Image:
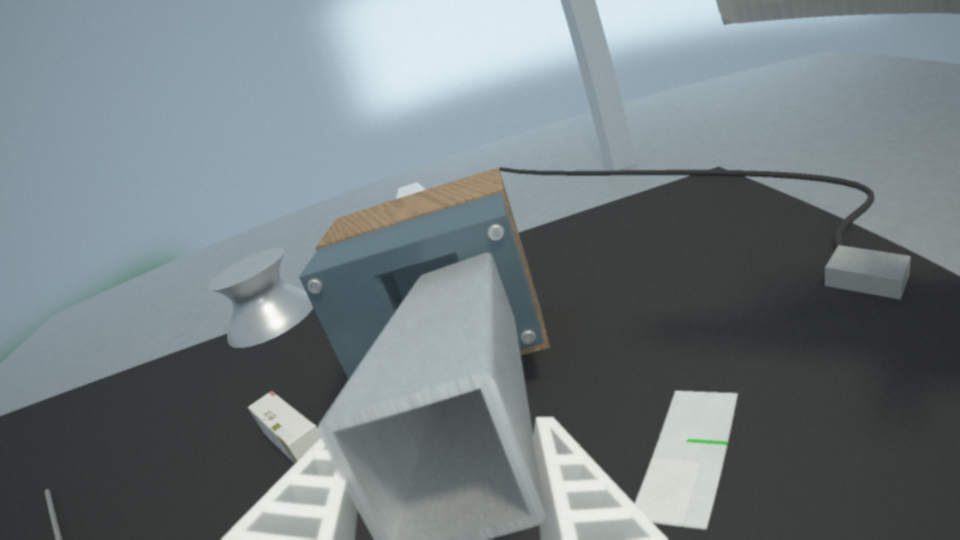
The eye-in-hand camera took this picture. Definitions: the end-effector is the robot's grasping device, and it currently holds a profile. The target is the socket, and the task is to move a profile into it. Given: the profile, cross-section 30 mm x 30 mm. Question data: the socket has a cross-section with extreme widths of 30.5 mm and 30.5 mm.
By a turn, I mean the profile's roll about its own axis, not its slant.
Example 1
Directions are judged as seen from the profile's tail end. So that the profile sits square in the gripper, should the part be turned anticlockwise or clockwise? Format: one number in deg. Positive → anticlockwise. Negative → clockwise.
-21

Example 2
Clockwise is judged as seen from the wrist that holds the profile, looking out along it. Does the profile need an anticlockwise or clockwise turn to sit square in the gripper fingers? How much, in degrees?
21 deg clockwise

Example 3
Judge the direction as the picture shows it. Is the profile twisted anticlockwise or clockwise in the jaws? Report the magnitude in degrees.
21 deg anticlockwise
